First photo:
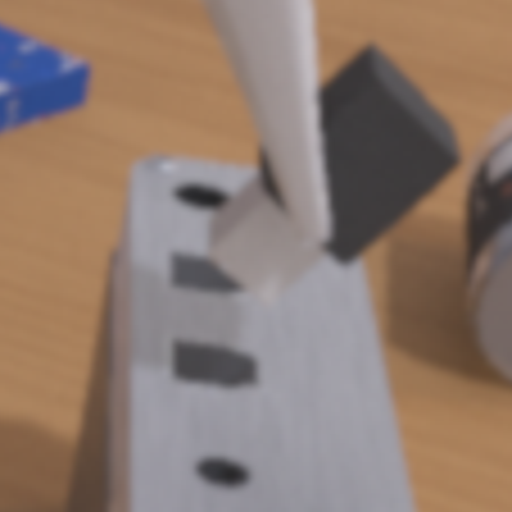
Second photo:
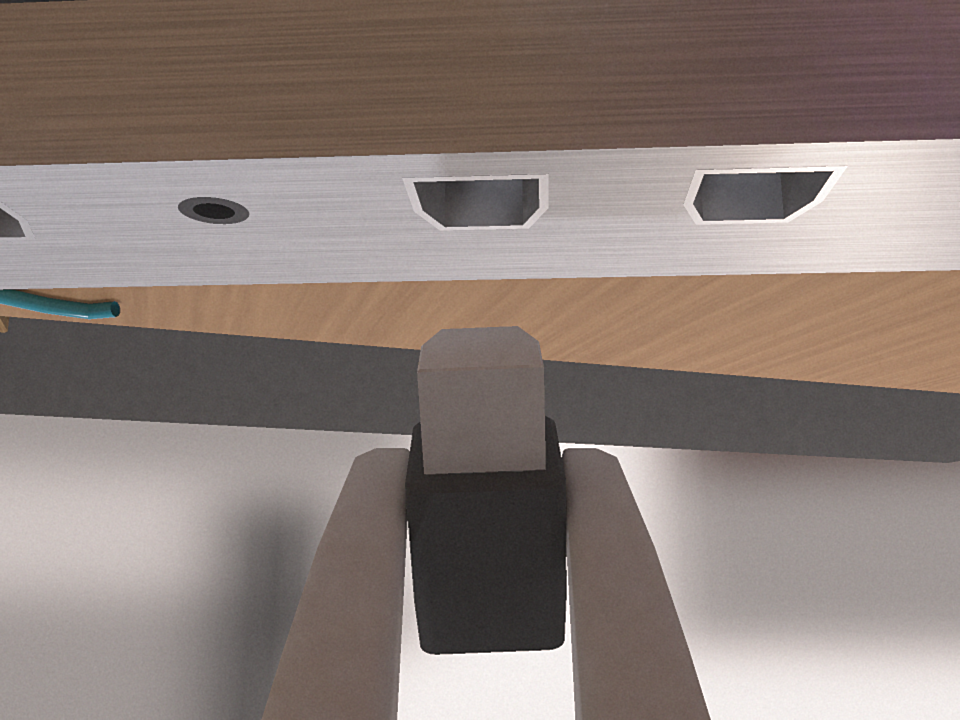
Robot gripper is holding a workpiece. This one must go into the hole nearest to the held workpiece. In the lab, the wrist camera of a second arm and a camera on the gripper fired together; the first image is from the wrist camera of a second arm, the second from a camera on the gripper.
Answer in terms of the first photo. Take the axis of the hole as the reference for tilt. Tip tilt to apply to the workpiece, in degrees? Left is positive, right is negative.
-34°

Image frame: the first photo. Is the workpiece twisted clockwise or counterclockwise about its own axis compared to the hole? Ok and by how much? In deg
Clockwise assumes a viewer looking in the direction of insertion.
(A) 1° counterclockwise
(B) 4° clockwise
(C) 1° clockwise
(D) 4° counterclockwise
B
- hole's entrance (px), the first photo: [215, 365]
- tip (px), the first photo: [237, 265]
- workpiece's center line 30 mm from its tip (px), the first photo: [395, 119]
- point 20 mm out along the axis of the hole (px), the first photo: [242, 244]
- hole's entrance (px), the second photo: [479, 204]
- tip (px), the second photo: [480, 346]
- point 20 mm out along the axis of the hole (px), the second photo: [479, 376]
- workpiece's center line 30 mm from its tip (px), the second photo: [490, 579]
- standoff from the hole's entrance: 16.6 mm
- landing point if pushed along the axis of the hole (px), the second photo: [480, 204]
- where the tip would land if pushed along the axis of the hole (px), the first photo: [215, 365]

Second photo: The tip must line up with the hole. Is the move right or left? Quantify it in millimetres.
0.0 mm
